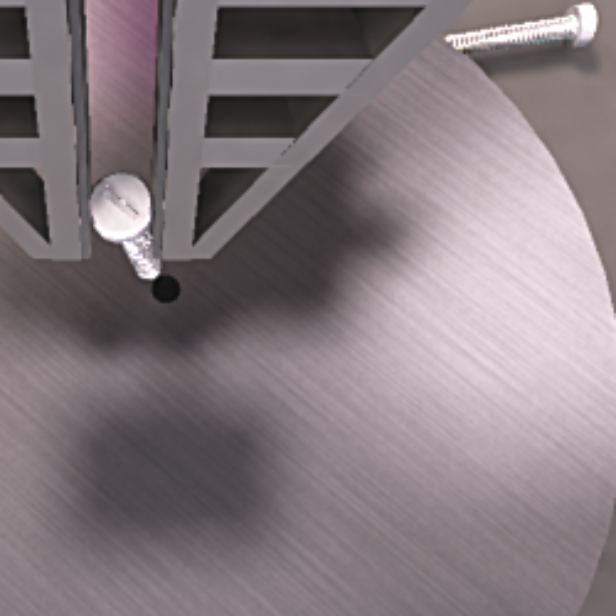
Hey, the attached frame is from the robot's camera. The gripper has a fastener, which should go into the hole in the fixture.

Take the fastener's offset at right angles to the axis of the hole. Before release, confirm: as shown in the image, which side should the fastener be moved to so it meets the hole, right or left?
Right
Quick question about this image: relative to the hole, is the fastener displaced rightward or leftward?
It's displaced leftward.
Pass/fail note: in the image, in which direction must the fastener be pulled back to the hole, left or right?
Right
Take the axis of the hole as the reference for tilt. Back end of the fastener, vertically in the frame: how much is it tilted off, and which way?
3°, down
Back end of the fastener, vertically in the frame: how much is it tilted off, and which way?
3°, down
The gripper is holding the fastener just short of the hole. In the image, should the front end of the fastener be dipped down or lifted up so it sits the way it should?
down
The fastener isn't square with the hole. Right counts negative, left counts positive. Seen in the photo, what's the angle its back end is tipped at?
4°
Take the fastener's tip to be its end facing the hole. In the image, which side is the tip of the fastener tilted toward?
Right
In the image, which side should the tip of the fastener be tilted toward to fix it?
Left
